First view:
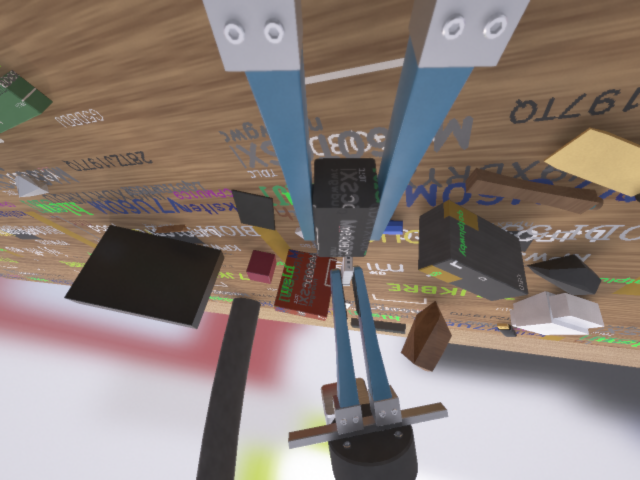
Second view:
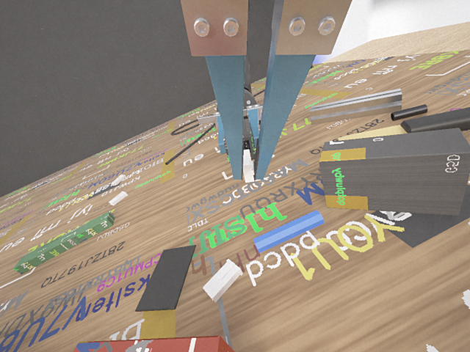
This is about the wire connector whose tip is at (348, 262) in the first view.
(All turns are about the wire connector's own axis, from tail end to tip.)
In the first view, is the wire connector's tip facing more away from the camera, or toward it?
toward
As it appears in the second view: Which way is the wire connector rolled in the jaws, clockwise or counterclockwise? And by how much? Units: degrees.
counterclockwise, 11 deg
